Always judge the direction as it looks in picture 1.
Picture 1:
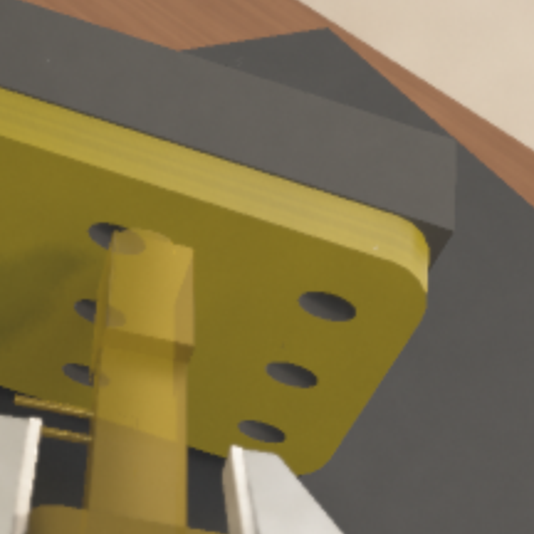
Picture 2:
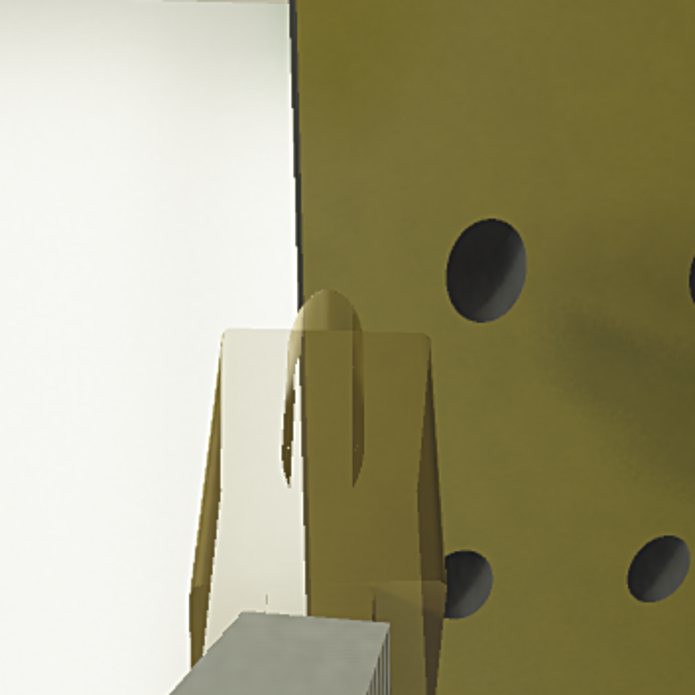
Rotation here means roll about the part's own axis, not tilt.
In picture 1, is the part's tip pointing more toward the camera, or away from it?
away

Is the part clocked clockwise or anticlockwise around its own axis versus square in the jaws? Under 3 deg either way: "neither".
clockwise
